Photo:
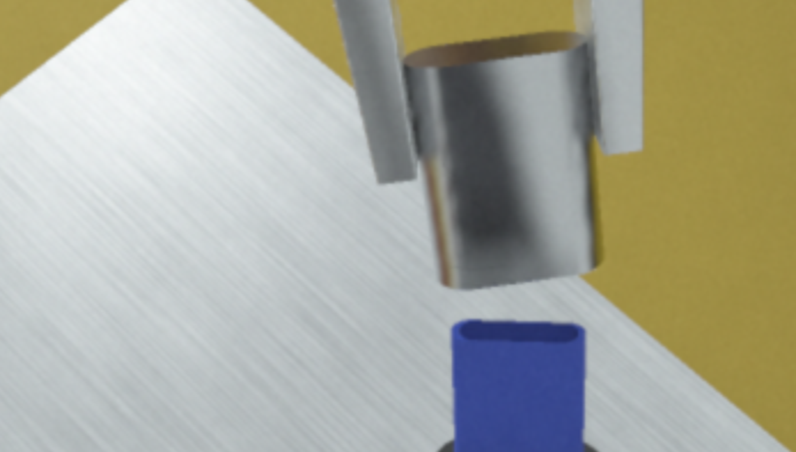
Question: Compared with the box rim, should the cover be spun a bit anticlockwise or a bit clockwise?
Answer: clockwise

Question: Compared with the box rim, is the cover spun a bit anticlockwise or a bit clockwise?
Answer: anticlockwise

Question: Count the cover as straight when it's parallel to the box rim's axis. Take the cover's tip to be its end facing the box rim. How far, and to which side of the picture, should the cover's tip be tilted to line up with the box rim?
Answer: 6° to the left

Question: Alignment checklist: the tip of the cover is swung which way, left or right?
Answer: right

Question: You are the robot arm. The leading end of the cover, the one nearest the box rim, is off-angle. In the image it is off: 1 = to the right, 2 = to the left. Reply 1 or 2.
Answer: 1

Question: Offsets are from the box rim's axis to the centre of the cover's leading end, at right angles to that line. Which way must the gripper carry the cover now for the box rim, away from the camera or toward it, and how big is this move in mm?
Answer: Toward the camera, 2 mm.

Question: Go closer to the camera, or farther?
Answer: Closer.

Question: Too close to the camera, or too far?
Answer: Too far.
